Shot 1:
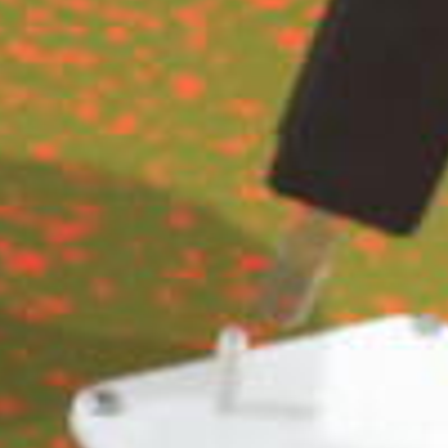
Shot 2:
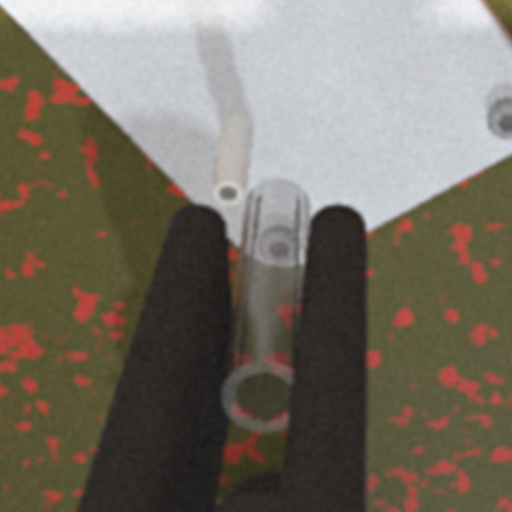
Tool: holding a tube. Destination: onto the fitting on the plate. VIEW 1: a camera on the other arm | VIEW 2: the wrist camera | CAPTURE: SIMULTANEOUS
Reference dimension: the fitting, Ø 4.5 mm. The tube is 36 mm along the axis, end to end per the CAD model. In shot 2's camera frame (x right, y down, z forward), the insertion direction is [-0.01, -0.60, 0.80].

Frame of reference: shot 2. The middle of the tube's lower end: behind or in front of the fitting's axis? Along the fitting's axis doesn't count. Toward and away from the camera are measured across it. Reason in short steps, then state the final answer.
Shot 2: leading end at [278, 206], fitting at [228, 193]
Shot 1: leading end at [279, 310], fitting at [233, 336]
Let g be the gap along the axis, d the offset away from shot 2's camera, and s the offset to the right in shot 2
s ≈ 5.7 mm
In shot 2 it looks 0.6 mm out along the axis: 0.61 g + 0.79 d - 0.02 s = 0.6
In shot 1 it looks 6.0 mm across the axis (right is positive): -0.98 d - 0.2 s = 6.0
Solving: g = 10.6 mm, d = -7.3 mm
Final answer: in front

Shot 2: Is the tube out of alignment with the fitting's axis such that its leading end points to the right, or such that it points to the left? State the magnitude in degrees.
0 degrees

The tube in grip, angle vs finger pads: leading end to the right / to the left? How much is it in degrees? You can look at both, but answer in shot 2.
2 degrees left

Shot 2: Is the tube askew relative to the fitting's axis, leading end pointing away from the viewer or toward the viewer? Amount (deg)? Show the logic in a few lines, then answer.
Leading end at [278, 206]
30 mm back along its center line: [267, 356]
If it were straight, that would be at [259, 410]
The difference has a component of 49.6 px toward the viewer
At about 8.01 px/mm, that's 49.6 / 8.01 = 6.2 mm
Its tail end leans asin(6.2 / 30) = 12° that way, so its leading end points away from the viewer
Final answer: 12 degrees away

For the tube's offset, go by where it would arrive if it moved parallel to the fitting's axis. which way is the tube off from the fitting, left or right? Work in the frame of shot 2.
right

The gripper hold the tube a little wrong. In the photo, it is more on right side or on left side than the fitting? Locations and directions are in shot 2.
Right side
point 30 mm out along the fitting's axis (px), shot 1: [257, 162]
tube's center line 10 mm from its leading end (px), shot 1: [302, 256]
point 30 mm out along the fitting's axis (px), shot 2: [202, 376]
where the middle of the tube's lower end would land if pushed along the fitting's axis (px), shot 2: [283, 149]
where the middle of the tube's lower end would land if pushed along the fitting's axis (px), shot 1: [270, 370]
